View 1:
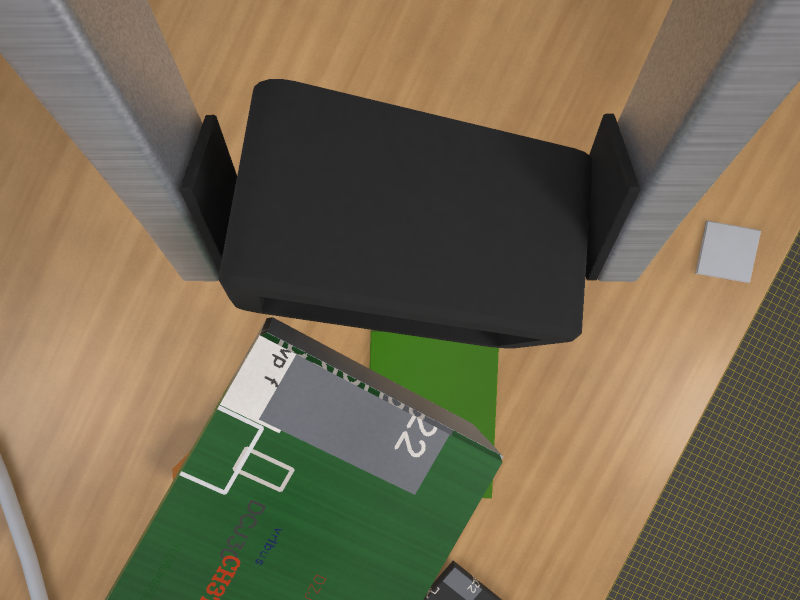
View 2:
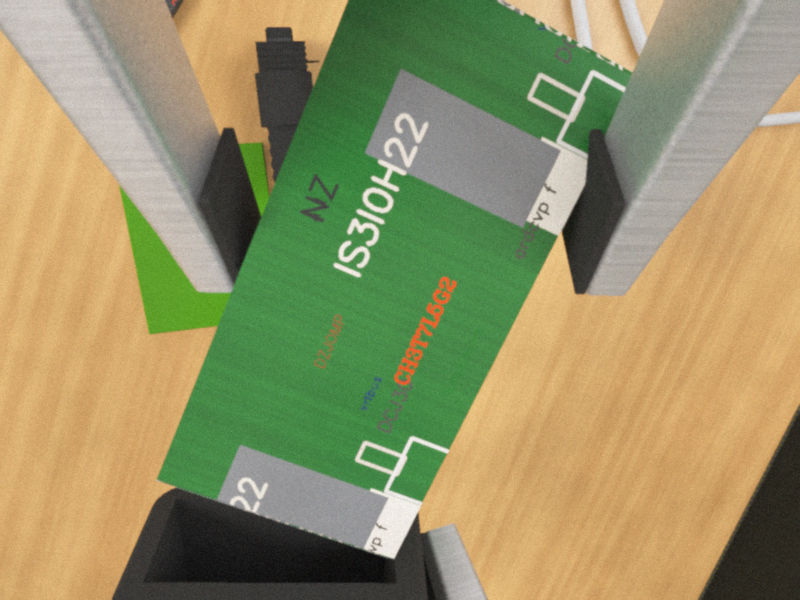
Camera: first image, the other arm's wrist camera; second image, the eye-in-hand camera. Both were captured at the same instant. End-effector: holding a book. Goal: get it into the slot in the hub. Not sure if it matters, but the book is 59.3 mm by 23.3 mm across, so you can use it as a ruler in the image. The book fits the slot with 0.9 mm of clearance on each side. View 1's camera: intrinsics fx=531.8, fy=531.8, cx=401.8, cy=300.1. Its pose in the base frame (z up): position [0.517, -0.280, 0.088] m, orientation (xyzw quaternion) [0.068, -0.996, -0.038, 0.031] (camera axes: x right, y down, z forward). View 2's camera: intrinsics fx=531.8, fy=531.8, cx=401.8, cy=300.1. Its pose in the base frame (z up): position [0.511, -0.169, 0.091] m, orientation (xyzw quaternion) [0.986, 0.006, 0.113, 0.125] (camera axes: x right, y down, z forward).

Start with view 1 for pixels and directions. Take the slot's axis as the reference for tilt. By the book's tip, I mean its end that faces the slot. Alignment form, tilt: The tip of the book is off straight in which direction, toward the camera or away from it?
The tip is off straight by 10° toward the camera.
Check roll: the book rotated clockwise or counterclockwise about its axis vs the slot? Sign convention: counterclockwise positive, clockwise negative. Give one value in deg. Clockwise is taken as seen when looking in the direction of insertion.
-2
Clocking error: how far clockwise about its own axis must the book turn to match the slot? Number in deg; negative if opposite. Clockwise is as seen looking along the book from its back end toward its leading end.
-2
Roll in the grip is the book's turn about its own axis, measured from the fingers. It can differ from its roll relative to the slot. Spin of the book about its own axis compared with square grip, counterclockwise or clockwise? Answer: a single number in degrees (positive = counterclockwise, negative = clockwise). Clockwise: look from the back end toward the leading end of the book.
6
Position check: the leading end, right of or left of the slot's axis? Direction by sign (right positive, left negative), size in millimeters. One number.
-1.6
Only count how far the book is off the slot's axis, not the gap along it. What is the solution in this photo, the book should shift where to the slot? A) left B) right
B
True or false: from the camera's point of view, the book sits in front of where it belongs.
False
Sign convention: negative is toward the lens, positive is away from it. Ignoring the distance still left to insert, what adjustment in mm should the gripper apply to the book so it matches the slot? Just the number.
-2.2
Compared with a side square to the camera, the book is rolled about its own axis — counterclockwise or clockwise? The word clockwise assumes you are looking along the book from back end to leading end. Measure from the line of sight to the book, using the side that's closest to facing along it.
clockwise
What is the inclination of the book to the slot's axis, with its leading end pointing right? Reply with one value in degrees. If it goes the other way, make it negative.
23
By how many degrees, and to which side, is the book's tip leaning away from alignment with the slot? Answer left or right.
23 degrees, right
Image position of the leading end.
[382, 383]
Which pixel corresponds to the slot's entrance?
[396, 325]
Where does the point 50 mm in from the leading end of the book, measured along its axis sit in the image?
[273, 571]
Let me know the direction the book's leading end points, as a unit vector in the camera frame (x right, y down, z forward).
[0.50, -0.87, 0.00]
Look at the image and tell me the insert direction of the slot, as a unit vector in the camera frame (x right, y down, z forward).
[0.12, -0.98, 0.17]
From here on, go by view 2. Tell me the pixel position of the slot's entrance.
[279, 538]
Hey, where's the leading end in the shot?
[284, 495]
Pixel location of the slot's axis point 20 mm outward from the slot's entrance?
[278, 484]
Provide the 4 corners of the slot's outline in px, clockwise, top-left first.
[175, 499], [392, 502], [396, 583], [142, 582]
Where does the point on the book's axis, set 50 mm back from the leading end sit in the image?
[362, 323]
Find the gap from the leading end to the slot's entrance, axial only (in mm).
13.5 mm
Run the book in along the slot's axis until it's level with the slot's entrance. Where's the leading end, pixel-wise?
[285, 531]
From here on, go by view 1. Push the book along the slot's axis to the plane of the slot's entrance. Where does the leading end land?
[389, 325]
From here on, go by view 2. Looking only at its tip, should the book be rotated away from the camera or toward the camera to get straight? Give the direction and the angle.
Away from the camera, 11°
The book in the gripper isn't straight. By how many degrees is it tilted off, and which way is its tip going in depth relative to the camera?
11°, tip toward the camera
